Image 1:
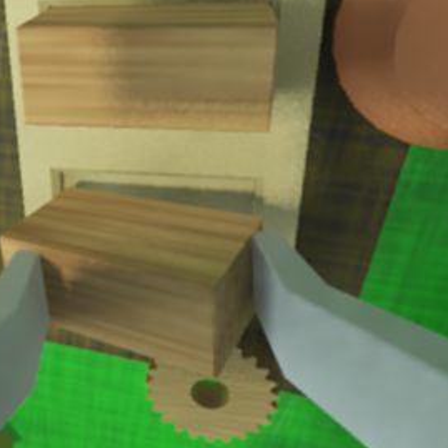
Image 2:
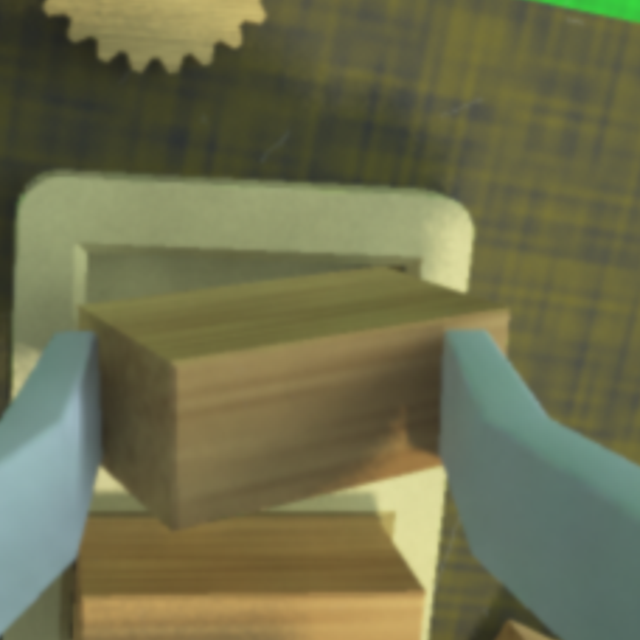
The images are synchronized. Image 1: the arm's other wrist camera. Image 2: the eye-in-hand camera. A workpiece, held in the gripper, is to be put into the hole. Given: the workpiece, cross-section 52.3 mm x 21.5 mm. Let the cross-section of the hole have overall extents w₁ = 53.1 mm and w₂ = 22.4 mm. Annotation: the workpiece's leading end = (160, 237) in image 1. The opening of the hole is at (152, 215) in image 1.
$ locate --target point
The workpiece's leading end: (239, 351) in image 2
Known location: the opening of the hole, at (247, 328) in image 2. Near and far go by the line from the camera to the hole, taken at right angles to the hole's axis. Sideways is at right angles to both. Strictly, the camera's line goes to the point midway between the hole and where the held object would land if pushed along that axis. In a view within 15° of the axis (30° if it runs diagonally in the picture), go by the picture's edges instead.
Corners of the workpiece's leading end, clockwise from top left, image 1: (72, 188), (261, 217), (260, 294), (80, 253)
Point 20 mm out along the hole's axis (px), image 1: (143, 254)
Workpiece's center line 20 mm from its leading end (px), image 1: (122, 277)
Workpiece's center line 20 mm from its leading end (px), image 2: (310, 389)
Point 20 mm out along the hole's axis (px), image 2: (270, 363)
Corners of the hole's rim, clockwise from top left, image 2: (87, 255), (409, 268), (396, 397), (81, 391)
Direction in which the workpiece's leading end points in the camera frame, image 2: [-0.49, -0.20, 0.85]
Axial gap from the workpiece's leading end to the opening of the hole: 12.3 mm
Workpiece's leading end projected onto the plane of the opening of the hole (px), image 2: (228, 331)
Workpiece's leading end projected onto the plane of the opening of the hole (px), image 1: (164, 214)

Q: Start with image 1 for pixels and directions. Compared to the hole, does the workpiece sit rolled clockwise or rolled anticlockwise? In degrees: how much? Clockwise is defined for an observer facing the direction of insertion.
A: 4.3° anticlockwise

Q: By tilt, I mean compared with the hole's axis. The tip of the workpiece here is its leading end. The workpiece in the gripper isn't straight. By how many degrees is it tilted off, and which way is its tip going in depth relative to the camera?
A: 3.7°, tip toward the camera

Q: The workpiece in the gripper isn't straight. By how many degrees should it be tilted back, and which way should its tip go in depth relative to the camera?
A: 3.7°, tip away from the camera

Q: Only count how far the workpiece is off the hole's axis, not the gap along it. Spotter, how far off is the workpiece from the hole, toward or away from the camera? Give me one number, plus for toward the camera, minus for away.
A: +1.0 mm
